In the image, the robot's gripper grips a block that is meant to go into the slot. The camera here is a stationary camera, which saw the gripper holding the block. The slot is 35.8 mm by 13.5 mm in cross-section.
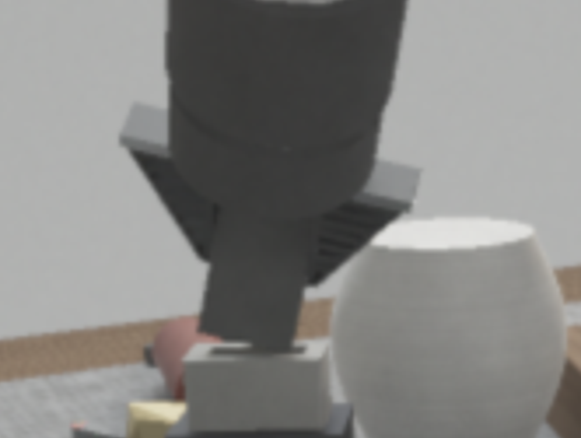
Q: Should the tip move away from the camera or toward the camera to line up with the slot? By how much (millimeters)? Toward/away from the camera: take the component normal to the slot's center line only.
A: Can't tell exactly from this view: somewhere between 5.0 mm toward and 18.0 mm away. I'd look again from closer, or from another side.

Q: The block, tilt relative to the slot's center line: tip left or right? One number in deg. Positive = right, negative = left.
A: -14

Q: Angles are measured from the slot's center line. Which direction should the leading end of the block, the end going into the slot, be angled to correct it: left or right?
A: right

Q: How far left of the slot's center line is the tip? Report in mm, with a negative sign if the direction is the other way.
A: 3.9

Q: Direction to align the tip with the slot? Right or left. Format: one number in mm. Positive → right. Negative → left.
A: 3.9

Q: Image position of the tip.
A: (245, 340)

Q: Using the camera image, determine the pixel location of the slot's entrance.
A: (257, 350)

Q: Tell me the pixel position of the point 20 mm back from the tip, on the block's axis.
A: (255, 287)

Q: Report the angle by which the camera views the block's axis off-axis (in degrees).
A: 74°

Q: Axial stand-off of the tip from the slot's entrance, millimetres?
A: 4.4 mm

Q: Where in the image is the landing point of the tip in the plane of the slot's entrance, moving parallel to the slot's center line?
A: (246, 352)
